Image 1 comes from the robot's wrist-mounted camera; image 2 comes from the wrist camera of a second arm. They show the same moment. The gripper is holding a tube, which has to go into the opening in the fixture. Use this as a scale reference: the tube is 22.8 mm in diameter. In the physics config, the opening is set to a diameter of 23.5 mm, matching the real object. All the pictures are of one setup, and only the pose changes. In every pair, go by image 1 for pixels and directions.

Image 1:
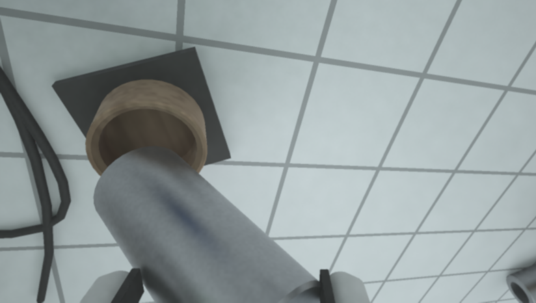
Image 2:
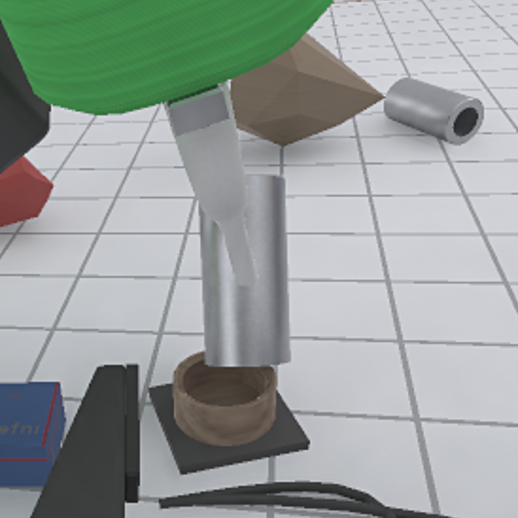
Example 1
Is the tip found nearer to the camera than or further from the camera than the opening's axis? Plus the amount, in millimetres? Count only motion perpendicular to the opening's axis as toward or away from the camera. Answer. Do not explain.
6 mm further

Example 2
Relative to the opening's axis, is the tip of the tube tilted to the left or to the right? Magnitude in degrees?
29° left

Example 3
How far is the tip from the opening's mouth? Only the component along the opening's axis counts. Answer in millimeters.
6 mm

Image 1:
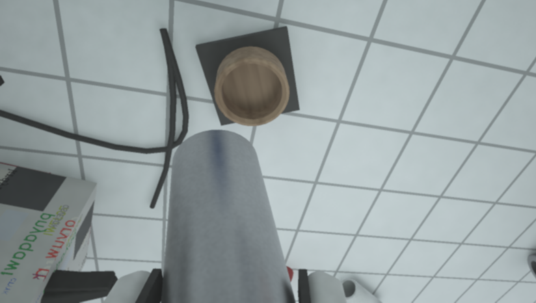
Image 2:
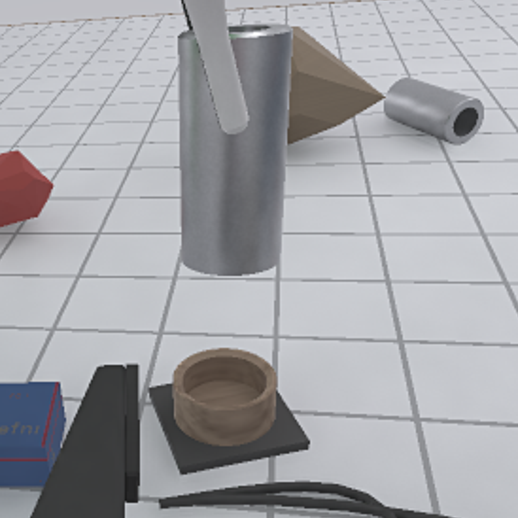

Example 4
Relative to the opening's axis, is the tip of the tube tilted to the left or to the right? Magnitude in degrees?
7° left

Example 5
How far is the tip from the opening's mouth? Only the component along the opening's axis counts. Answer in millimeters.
43 mm

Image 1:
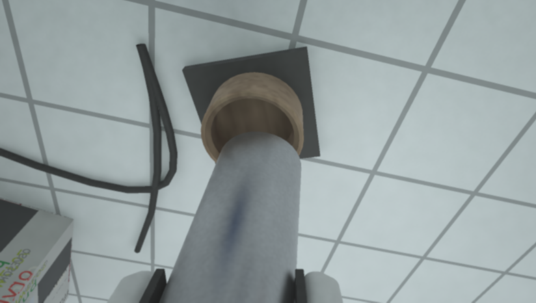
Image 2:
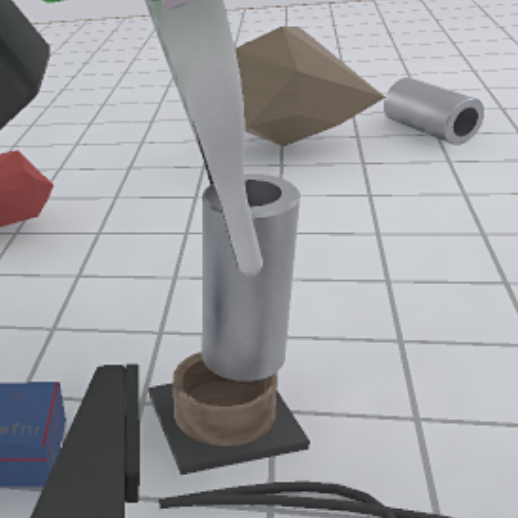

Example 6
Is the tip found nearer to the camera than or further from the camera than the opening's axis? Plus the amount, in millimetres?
5 mm further

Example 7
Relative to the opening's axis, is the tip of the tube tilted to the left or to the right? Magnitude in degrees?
3° right

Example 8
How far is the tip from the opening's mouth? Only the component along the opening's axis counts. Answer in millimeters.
5 mm

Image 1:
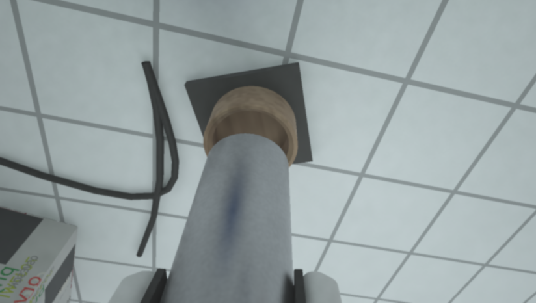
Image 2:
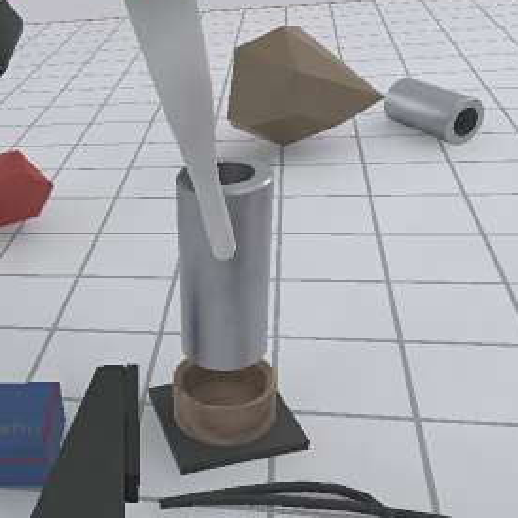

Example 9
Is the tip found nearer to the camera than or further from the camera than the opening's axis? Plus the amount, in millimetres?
0 mm

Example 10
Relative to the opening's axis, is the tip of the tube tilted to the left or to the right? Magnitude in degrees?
0°

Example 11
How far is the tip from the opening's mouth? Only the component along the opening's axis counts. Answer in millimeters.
11 mm

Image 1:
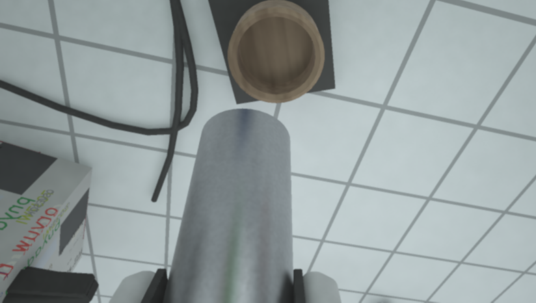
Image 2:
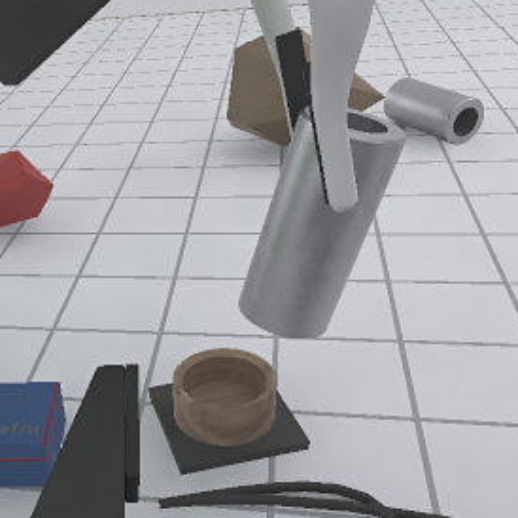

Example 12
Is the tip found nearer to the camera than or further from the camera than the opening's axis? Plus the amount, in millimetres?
14 mm further

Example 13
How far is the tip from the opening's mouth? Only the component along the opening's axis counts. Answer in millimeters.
24 mm

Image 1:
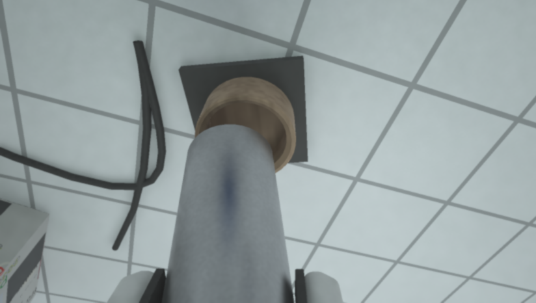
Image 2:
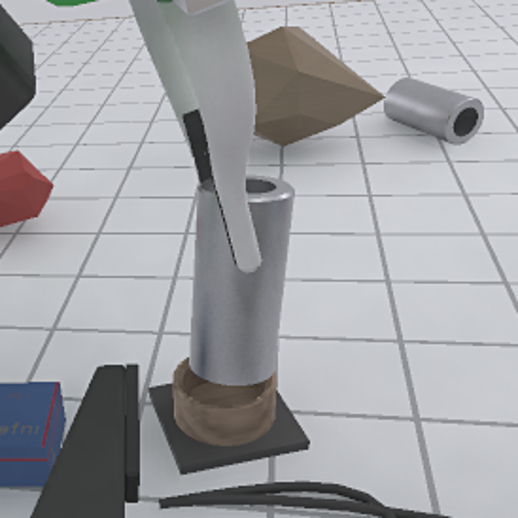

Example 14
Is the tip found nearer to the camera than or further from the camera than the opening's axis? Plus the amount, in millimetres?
2 mm further

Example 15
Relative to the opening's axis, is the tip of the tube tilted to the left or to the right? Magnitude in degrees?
7° left

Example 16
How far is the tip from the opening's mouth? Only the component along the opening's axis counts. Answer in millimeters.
6 mm
